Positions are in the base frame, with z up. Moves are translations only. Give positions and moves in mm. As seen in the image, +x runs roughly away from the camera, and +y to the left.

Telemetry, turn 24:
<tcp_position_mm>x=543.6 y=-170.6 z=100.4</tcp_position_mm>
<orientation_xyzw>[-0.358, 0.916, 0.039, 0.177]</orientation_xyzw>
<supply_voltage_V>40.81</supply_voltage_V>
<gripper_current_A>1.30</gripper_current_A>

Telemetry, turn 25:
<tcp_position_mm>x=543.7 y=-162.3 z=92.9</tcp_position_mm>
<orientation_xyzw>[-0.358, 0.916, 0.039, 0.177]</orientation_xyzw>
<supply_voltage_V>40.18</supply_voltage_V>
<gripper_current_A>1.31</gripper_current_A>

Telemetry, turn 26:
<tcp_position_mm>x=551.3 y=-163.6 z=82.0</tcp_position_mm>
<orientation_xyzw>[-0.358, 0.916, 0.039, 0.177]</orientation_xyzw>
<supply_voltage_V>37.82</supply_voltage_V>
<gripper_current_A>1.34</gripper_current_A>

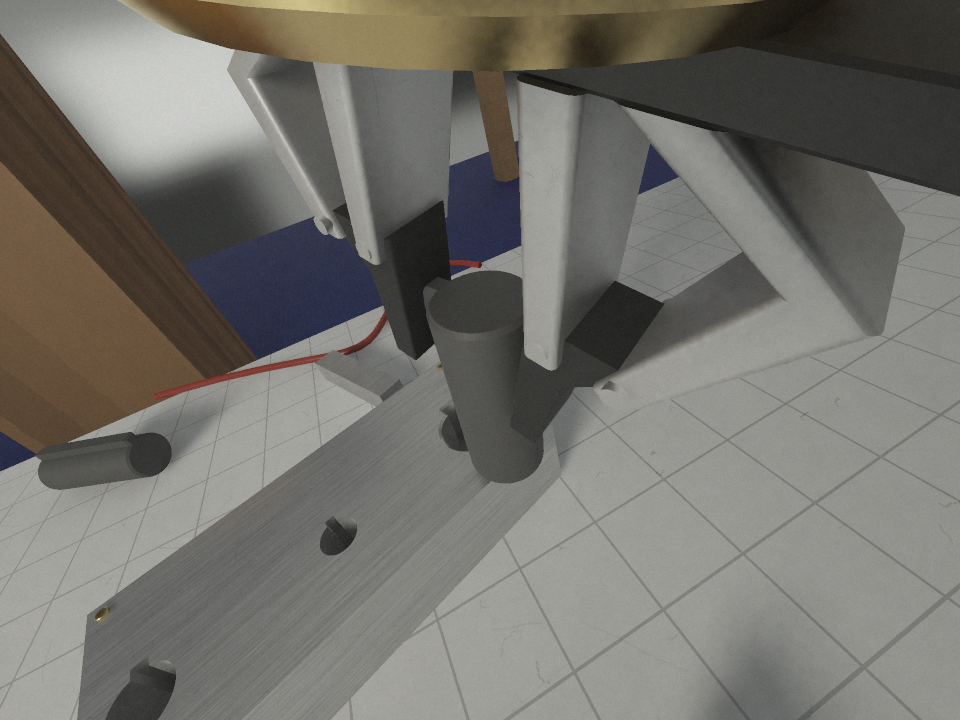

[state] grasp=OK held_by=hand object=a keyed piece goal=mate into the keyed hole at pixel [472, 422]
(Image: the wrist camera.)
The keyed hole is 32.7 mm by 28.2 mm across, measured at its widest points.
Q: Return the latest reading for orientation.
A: [-0.358, 0.916, 0.039, 0.177]
